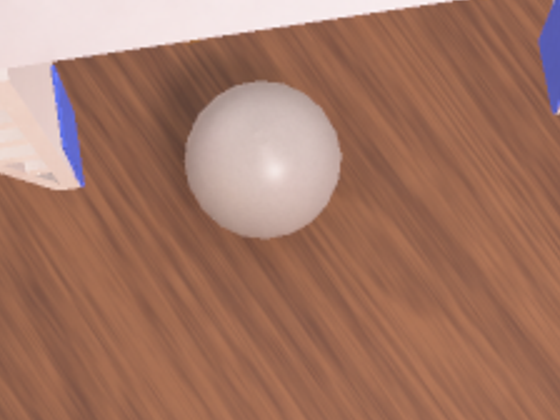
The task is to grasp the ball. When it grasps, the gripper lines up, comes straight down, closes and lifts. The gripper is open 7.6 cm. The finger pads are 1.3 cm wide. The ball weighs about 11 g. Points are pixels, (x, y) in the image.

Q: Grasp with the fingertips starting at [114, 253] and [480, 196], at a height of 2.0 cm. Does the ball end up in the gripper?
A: No
